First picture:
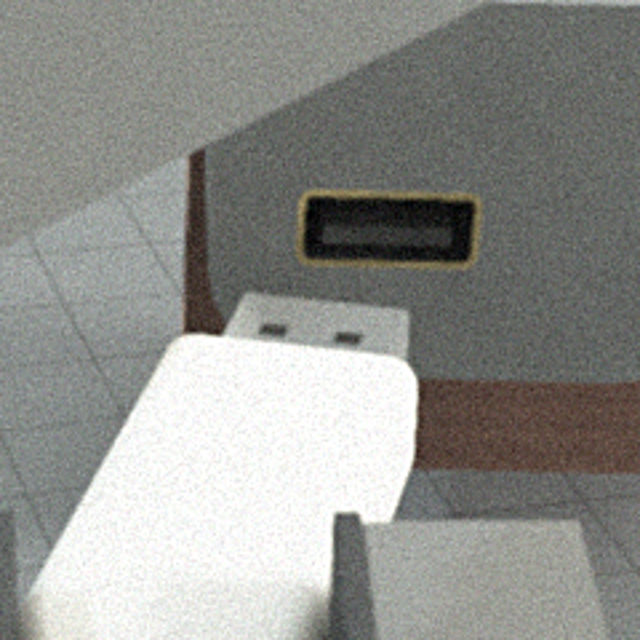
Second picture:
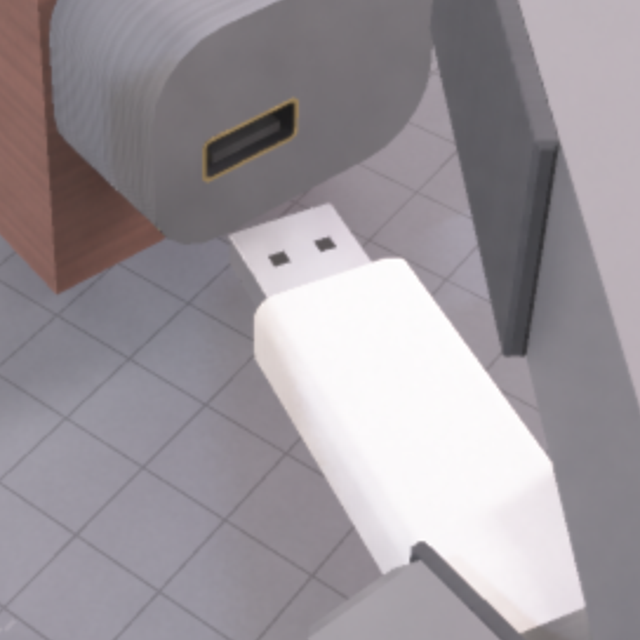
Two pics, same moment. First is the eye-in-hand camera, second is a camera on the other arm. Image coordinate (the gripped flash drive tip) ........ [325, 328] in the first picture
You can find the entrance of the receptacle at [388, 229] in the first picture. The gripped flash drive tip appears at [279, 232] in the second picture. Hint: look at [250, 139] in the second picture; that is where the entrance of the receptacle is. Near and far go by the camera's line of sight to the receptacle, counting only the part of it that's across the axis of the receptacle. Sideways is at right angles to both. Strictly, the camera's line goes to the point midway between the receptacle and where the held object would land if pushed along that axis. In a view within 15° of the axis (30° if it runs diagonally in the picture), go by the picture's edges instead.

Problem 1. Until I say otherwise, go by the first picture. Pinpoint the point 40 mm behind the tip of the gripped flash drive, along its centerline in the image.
[192, 615]
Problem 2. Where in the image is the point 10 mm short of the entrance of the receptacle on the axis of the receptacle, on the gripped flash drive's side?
[397, 288]
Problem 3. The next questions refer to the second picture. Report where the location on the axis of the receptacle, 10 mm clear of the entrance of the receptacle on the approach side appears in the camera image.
[308, 187]
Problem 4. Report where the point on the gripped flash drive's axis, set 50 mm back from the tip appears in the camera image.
[524, 605]
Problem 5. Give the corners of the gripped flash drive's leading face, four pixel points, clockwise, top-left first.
[227, 233], [329, 201], [329, 231], [228, 264]
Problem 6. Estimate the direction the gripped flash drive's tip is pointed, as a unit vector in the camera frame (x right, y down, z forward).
[-0.36, -0.50, 0.78]
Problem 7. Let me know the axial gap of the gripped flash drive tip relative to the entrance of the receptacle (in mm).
11 mm
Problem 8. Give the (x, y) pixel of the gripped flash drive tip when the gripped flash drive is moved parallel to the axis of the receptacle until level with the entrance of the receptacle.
[214, 175]
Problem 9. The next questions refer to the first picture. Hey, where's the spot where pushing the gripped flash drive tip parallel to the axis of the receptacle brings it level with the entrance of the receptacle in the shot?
[318, 259]
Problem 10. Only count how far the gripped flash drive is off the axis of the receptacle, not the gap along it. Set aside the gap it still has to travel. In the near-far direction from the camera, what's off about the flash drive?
It's too far from the camera.
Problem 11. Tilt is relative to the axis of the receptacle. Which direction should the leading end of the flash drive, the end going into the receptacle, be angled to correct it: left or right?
left
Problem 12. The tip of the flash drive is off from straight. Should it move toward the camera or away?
toward
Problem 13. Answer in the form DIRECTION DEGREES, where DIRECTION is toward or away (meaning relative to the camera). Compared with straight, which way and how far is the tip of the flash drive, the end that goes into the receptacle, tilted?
away 2.9
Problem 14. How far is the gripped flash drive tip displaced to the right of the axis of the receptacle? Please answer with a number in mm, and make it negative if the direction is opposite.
-5
